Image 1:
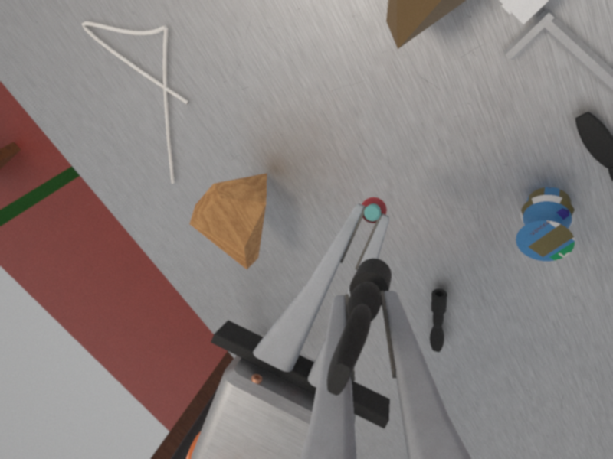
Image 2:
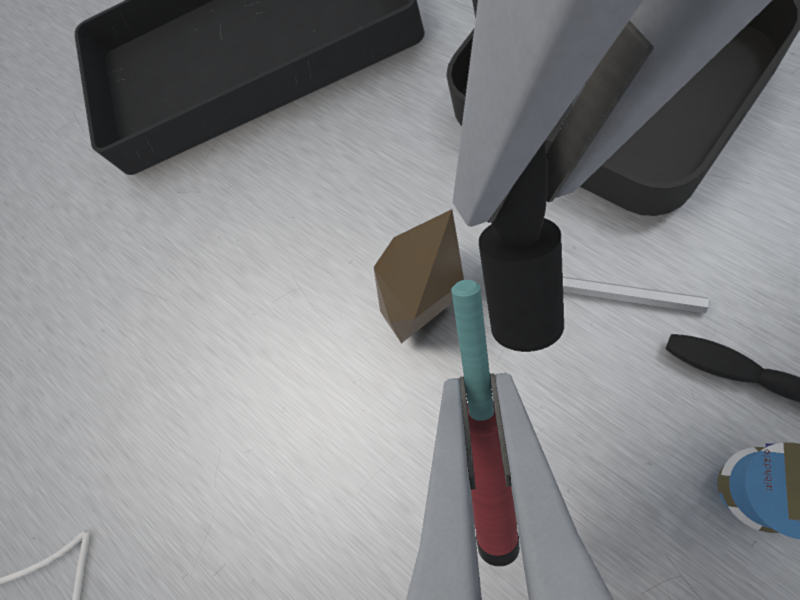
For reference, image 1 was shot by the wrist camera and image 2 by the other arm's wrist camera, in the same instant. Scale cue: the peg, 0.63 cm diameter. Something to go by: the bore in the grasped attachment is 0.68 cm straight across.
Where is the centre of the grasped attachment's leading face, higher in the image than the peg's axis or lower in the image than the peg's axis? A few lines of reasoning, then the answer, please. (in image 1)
Leading end at [374, 274], peg at [372, 212]
Gap along the axis ≈ 2.2 mm
Pushed straight on, it lands at [374, 273]
Its miss has a component of 60.9 px toward the bottom of the picture
Scale that way ≈ 2.62 px/mm
Offset = 60.9 / 2.62 = 23.2 mm
So: Lower

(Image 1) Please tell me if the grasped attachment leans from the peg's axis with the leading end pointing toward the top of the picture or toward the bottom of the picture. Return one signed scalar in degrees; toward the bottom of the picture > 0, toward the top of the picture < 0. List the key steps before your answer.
Leading end at [374, 274]
50 mm back along its center line: [356, 325]
If it were straight, that would be at [372, 308]
The difference has a component of 18.7 px toward the bottom of the picture
At about 3.75 px/mm, that's 18.7 / 3.75 = 5.0 mm
Its rear end leans asin(5.0 / 50) = 6° that way, so its leading end points toward the top of the picture
So: -6

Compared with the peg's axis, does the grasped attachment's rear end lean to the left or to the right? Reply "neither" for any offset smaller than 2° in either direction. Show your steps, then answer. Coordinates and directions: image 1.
Leading end at [374, 274]
50 mm back along its center line: [356, 325]
If it were straight, that would be at [372, 308]
The difference has a component of 15.9 px to the left
At about 3.86 px/mm, that's 15.9 / 3.86 = 4.1 mm
Its rear end leans asin(4.1 / 50) = 5° that way, so its leading end points to the right
So: Left
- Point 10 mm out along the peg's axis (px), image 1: [372, 213]
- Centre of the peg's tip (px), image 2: [465, 285]
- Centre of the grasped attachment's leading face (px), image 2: [527, 327]
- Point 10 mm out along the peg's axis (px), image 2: [460, 244]
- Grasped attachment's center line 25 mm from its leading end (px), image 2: [516, 208]
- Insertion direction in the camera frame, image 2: [0.17, 0.84, 0.52]
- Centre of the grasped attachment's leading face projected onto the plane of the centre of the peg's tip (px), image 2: [527, 337]

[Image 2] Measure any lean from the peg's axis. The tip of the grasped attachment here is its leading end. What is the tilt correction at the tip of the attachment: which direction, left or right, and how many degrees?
Left, 2°
